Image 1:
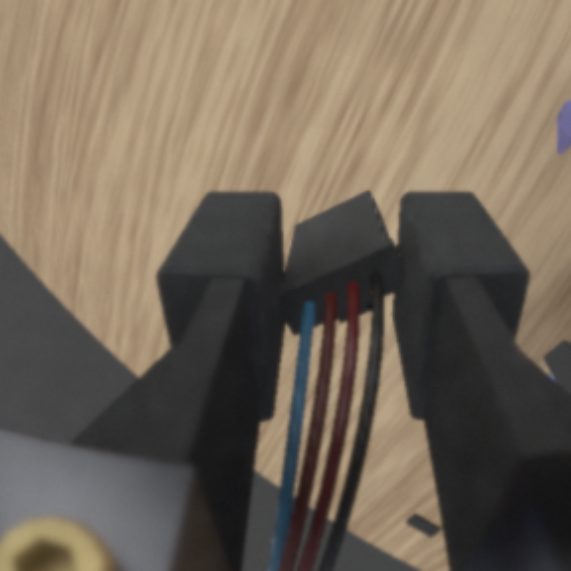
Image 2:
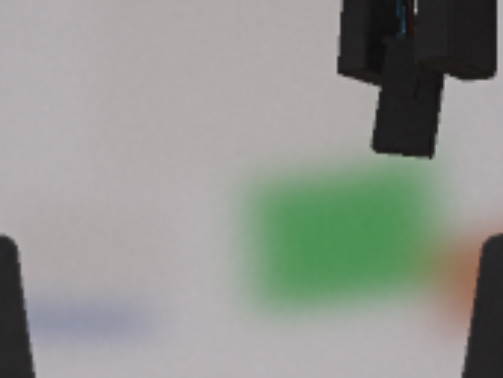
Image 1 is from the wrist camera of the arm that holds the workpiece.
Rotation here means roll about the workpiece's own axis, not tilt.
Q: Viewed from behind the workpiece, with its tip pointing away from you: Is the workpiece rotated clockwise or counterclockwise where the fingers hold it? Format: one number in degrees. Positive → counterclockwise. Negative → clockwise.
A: 26
